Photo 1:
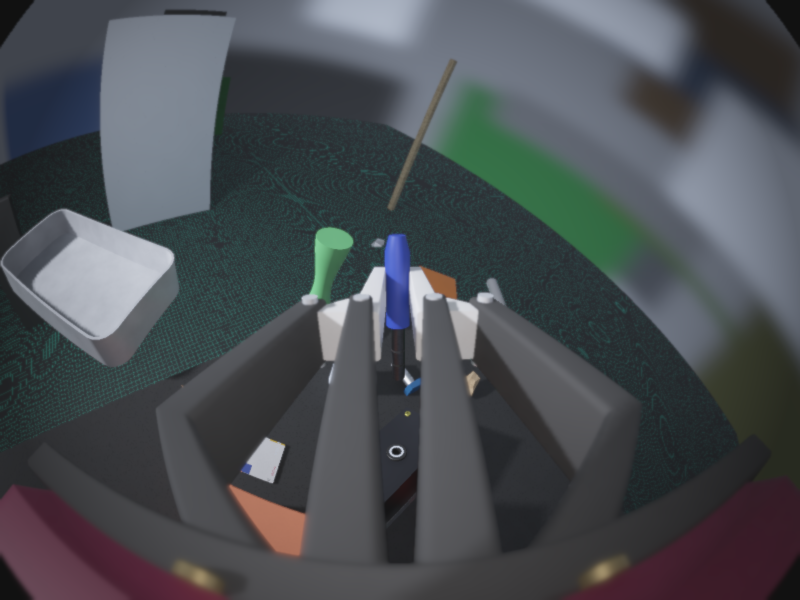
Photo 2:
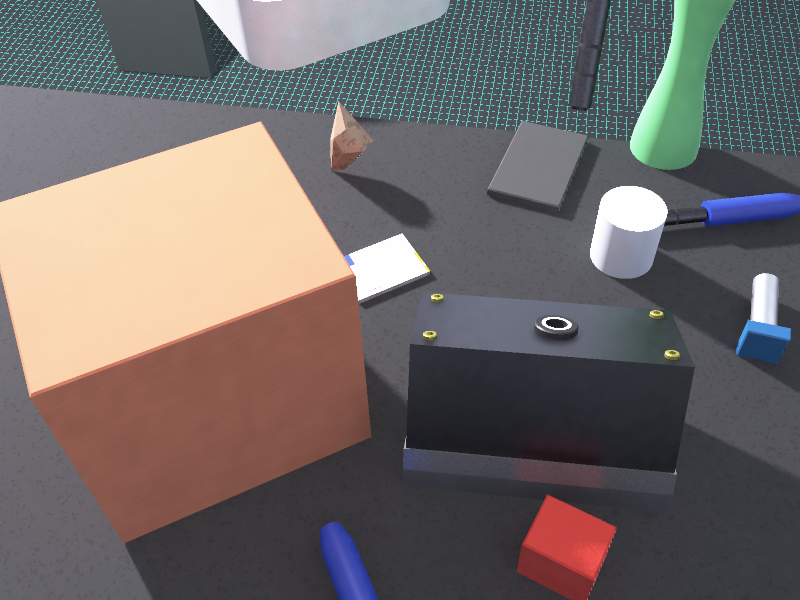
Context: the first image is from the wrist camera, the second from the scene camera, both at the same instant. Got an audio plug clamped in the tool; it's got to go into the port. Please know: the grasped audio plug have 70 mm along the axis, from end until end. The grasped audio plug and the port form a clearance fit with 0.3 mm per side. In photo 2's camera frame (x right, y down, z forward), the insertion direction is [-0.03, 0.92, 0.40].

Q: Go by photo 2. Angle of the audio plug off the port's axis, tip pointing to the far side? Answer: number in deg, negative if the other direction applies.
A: -4

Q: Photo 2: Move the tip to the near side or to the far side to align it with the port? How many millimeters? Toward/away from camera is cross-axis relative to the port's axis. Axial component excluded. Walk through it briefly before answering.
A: Photo 2: tip at [578, 109], port at [556, 323]
Photo 1: tip at [398, 378], port at [396, 451]
Let g be the gap along the axis, d the offset away from photo 2's camera, and s the offset to the right in photo 2
s ≈ -0.6 mm
In photo 2 it looks 59.6 mm out along the axis: 0.91 g + 0.42 d = 59.6
In photo 1 it looks 1.4 mm across the axis (right is positive): -0.71 d + 0.71 s = 1.4
Solving: g = 66.7 mm, d = -2.6 mm
Final answer: 2.6 mm to the far side

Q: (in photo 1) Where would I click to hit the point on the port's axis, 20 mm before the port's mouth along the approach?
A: [396, 433]

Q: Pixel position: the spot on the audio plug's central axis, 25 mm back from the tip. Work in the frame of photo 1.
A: [398, 334]

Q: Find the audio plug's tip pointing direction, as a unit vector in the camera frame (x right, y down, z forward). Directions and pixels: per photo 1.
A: [0.01, 0.94, 0.33]

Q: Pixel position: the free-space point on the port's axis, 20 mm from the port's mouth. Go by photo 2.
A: [563, 263]

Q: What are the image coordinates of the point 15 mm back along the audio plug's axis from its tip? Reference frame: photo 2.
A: [589, 53]

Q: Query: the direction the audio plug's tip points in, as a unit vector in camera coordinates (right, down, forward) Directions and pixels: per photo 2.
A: [-0.11, 0.93, 0.34]

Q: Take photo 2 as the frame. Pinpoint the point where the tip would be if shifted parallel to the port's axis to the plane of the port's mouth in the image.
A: [554, 326]

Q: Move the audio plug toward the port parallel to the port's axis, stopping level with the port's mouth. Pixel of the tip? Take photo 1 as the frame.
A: [398, 454]
